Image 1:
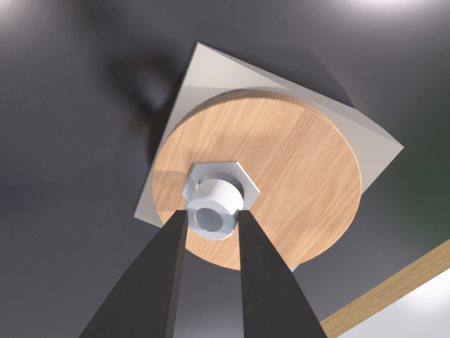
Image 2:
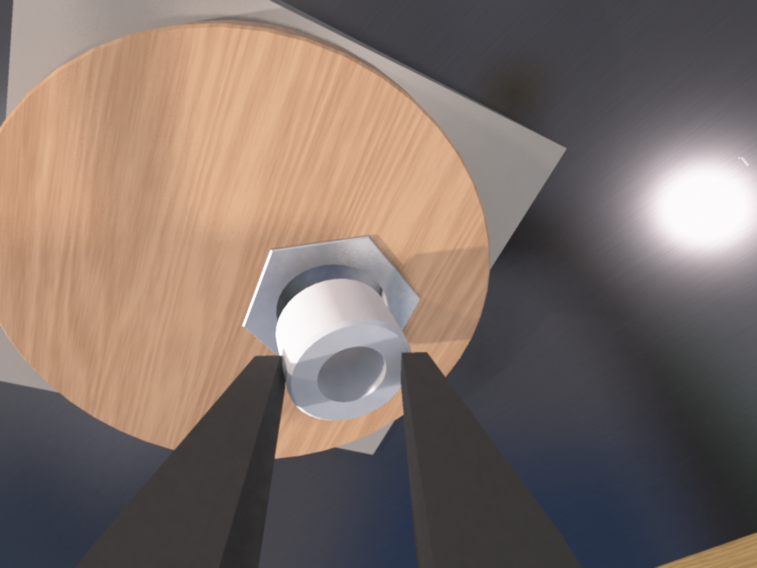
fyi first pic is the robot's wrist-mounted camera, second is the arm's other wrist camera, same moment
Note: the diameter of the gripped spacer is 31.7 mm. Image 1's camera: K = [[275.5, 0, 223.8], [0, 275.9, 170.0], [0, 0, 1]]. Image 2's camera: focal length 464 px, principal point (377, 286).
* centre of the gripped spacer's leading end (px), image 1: (218, 200)
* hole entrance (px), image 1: (219, 193)
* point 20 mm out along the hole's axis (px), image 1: (216, 212)
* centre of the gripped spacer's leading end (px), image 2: (333, 328)
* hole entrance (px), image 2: (332, 313)
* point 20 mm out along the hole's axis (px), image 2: (336, 357)
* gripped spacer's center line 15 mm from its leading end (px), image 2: (347, 362)
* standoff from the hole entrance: 7.7 mm
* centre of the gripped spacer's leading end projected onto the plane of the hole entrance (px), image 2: (332, 312)
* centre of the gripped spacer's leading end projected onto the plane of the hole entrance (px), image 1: (219, 193)
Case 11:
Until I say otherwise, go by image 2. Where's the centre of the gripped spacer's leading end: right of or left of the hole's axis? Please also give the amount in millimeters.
0.0 mm
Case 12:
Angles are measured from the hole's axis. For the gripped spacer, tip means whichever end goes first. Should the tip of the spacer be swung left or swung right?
It should be swung right.
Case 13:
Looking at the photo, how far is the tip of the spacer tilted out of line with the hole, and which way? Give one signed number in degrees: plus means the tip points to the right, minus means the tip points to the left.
-11°
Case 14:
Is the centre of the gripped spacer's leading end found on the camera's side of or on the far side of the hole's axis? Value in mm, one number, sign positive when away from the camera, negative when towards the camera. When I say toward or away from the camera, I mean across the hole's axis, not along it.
-0.1
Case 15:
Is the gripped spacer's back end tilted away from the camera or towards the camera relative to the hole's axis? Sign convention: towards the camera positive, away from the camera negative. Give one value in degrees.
0
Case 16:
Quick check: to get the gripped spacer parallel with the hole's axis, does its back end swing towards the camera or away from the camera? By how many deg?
0°
